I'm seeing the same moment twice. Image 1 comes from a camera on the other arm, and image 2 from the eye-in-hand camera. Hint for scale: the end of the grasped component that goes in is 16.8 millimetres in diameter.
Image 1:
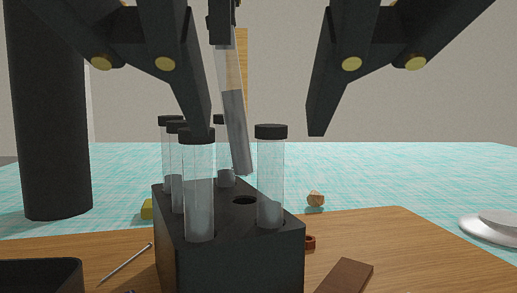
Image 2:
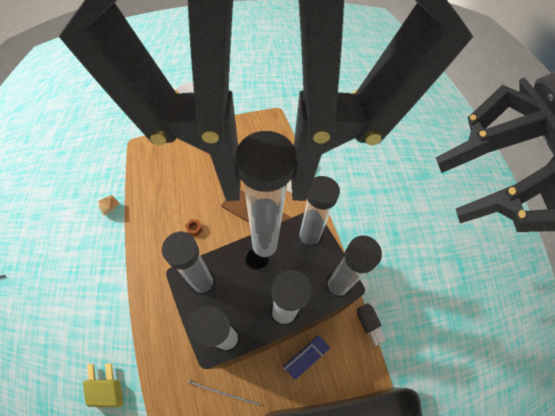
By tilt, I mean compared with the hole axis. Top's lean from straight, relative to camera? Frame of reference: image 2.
8° toward the camera.

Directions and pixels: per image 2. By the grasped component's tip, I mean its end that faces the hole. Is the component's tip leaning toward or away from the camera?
It's leaning away from the camera.
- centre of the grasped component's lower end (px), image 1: [243, 174]
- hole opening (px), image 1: [244, 199]
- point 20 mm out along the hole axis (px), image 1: [244, 174]
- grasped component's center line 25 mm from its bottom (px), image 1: [238, 141]
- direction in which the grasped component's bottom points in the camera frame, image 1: [0.14, 0.97, 0.18]
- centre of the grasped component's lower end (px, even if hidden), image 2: [264, 245]
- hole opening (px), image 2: [257, 257]
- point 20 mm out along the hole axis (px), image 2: [256, 246]
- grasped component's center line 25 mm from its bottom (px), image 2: [264, 234]
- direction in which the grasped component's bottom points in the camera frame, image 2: [-0.01, 0.38, 0.92]
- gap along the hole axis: 21.8 mm
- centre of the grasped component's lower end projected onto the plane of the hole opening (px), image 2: [264, 256]
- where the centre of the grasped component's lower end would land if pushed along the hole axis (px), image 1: [244, 202]
